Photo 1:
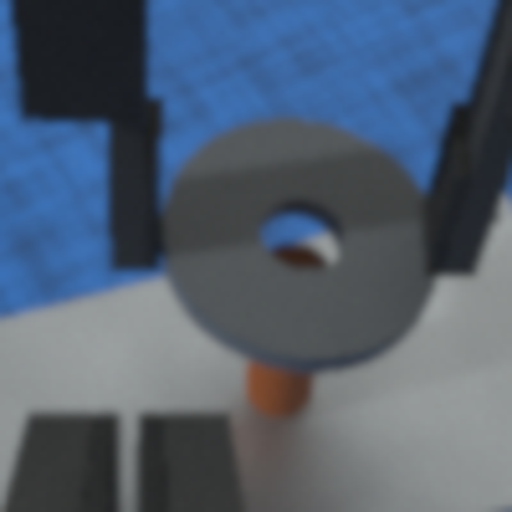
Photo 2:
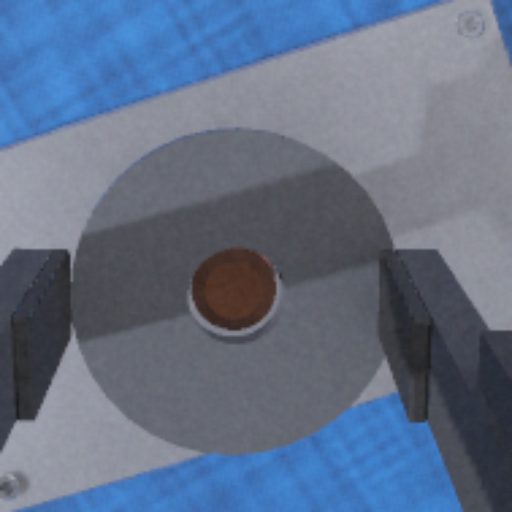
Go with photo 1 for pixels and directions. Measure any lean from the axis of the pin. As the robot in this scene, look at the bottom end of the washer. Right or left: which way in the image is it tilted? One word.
left
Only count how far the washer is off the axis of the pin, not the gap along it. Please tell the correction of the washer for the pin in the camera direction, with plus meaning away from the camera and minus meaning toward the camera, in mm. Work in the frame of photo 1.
-1 mm
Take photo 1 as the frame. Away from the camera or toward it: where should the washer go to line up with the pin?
Toward it
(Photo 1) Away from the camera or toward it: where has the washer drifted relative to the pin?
Away from it
